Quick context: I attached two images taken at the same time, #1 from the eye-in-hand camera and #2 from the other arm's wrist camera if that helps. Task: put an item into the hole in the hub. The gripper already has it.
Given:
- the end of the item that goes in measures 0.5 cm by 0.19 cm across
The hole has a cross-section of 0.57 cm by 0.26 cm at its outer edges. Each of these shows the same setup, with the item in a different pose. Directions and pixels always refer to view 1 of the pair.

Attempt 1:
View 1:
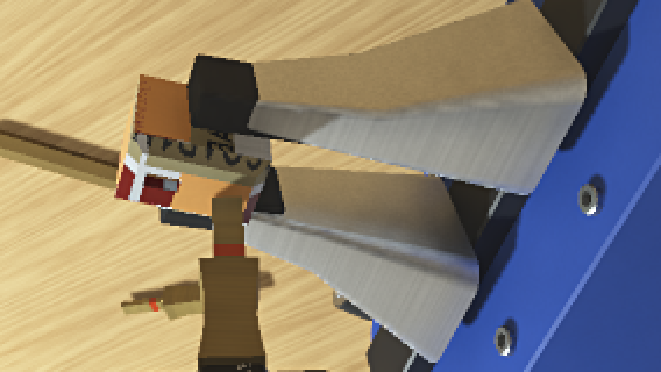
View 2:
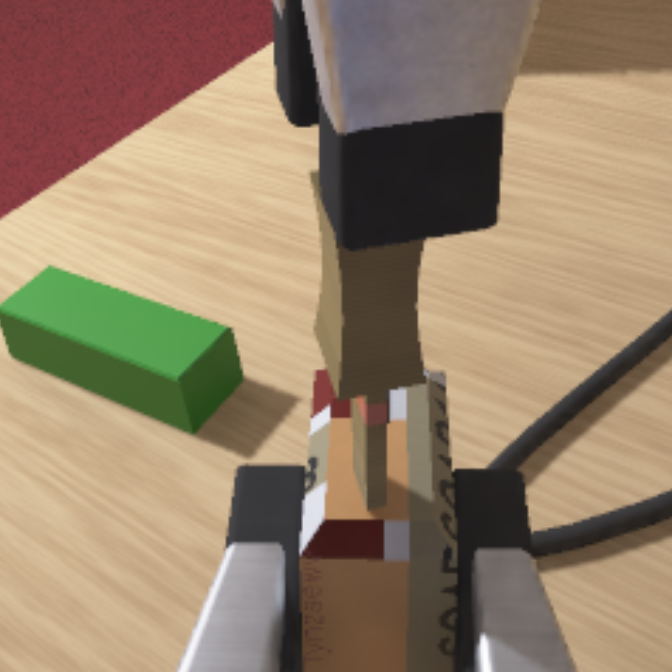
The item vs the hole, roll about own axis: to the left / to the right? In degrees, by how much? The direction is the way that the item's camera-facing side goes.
16 degrees left

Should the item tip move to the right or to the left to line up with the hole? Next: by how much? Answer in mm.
10.8 mm left

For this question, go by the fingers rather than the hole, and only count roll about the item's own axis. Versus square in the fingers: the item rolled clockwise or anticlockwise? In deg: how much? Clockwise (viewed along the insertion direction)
0 degrees

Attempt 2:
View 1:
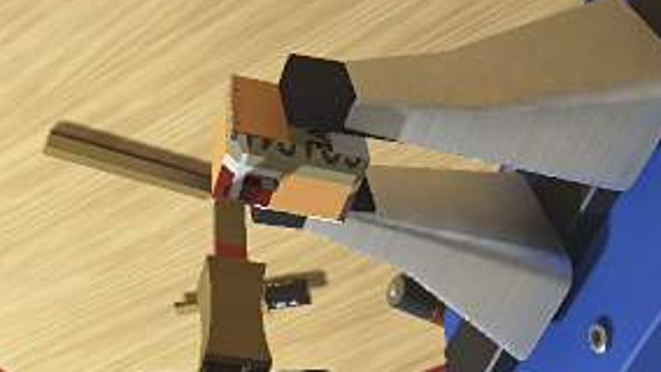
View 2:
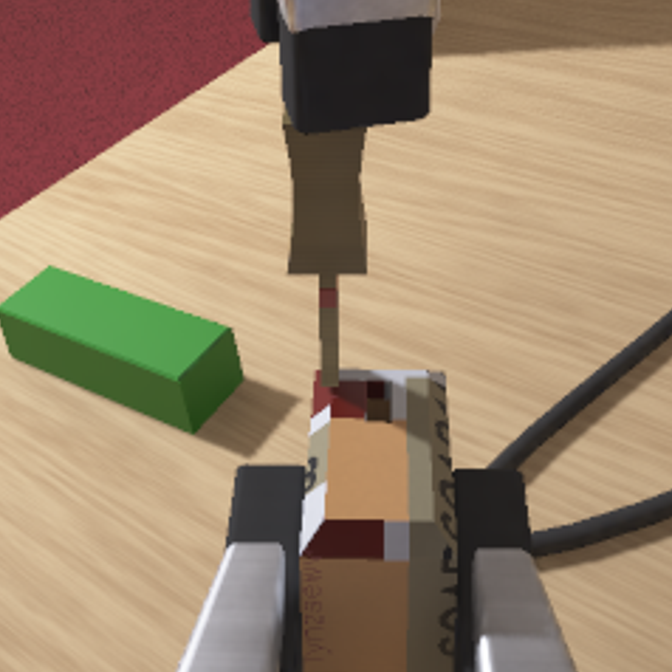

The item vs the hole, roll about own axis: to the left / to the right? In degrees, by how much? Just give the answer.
2 degrees left

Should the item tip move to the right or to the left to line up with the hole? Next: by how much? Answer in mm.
5.4 mm right

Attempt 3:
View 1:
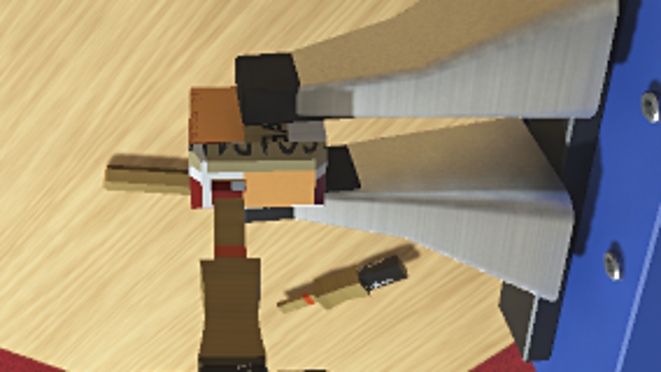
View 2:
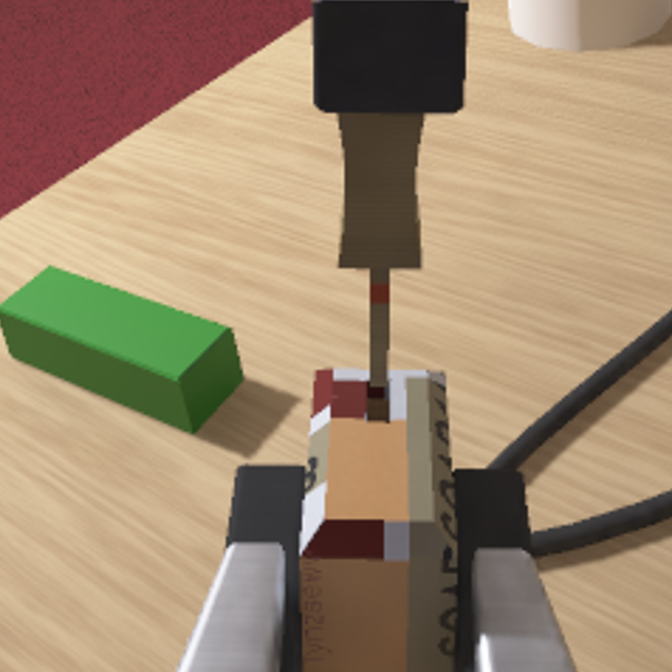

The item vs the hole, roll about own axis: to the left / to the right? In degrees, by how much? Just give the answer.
0 degrees

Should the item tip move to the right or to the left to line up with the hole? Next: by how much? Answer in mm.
0.0 mm

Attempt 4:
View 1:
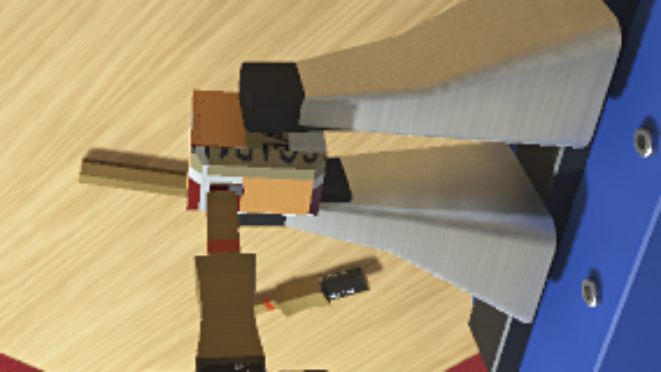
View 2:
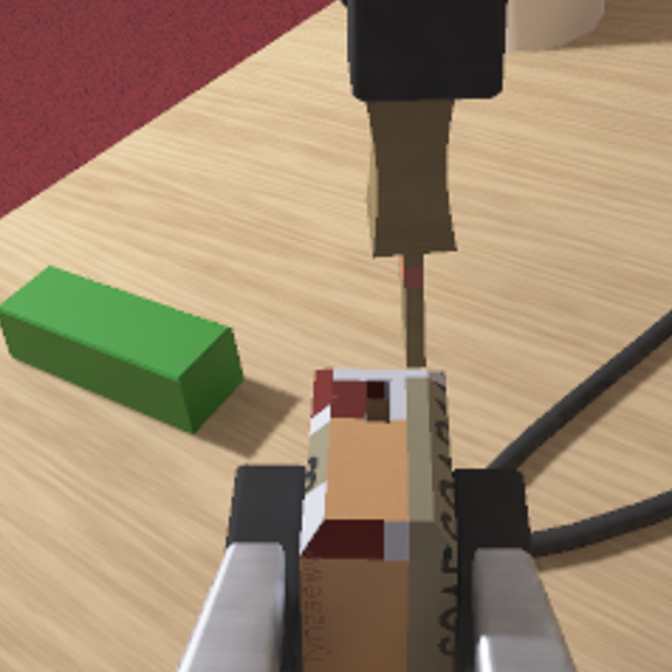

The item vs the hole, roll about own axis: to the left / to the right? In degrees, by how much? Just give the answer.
5 degrees left

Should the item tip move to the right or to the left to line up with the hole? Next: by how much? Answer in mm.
1.0 mm right
